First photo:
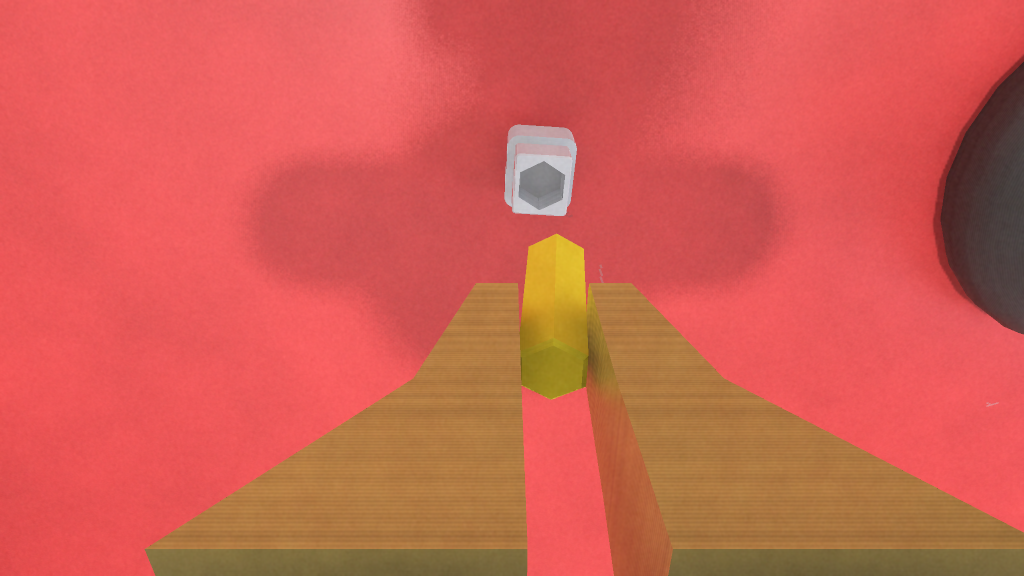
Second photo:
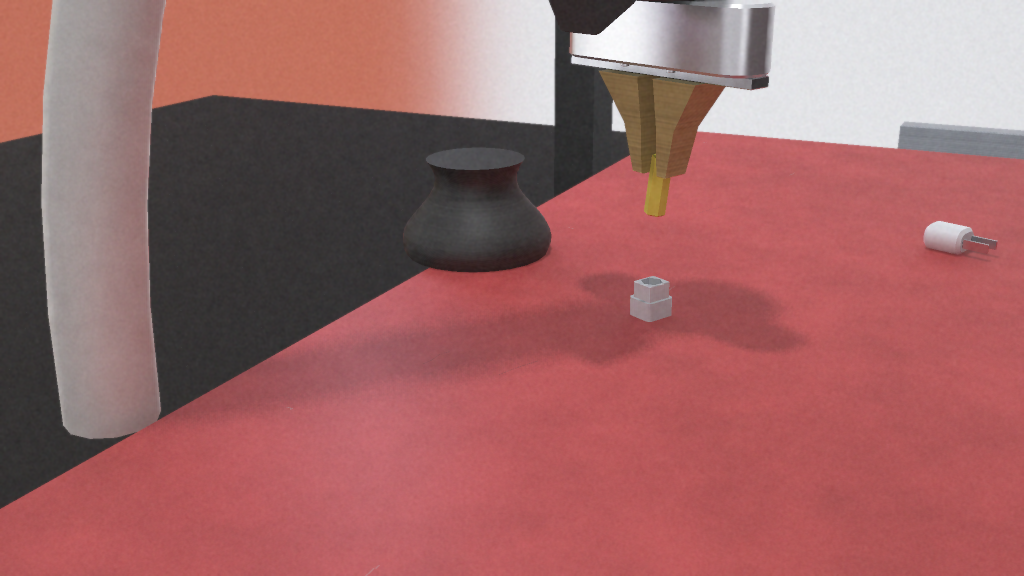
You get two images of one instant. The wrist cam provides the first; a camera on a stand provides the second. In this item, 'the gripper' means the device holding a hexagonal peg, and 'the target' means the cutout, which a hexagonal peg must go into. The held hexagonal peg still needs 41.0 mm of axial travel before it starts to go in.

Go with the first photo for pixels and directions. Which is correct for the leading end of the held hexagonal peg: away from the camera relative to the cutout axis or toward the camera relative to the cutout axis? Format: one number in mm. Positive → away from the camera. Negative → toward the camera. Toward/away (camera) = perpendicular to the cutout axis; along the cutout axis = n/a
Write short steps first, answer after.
The first photo: tip at (555, 259), cutout at (541, 186)
The second photo: tip at (654, 214), cutout at (651, 281)
Let g be the gap along the axis, d the offset away from the first photo's camera, and s the offset to the right in the first photo
s ≈ 0.8 mm
In the first photo it looks 14.9 mm out along the axis: 0.34 g + 0.94 d - 0.01 s = 14.9
In the second photo it looks 39.1 mm out along the axis: 0.94 g + 0.28 d + 0.18 s = 39.1
Solving: g = 41.2 mm, d = 1.0 mm
=> 1.0
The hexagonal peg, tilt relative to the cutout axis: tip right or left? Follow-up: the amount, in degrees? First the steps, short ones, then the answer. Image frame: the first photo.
Tip at (555, 259)
30 mm back along its center line: (552, 352)
If it were straight, that would be at (567, 342)
The difference has a component of 16.4 px left
At about 6.23 px/mm, that's 16.4 / 6.23 = 2.6 mm
Its rear end leans asin(2.6 / 30) = 5° that way, so its tip points right
=> right, 5°
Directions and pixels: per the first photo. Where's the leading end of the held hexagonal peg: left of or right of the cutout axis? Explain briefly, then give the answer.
Tip at (555, 259), cutout at (541, 186)
Gap along the axis ≈ 41.0 mm
Pushed straight in, it lands at (545, 189)
Its miss has a component of 3.2 px right
Scale that way ≈ 3.88 px/mm
Offset = 3.2 / 3.88 = 0.8 mm
=> right
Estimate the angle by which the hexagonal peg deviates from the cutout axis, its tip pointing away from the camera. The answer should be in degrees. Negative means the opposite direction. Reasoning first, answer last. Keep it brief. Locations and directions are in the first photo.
If it were straight, the hexagonal peg would be seen about 27° from end-on
It's seen about 30° from end-on
Its rear end leans 30 - 27 = 3° away from the camera, so its tip points toward the camera
=> -3
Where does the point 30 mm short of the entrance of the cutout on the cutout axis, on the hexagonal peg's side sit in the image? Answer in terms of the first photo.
(547, 233)
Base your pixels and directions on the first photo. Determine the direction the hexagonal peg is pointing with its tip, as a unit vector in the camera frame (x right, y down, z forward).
[0.08, -0.54, 0.84]
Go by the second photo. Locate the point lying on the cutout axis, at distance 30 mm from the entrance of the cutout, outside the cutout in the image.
(653, 233)
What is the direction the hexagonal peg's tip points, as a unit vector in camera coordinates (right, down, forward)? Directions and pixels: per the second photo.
[-0.09, 0.93, 0.35]
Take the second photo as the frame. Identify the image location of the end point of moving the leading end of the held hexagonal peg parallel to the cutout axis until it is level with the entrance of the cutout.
(651, 280)
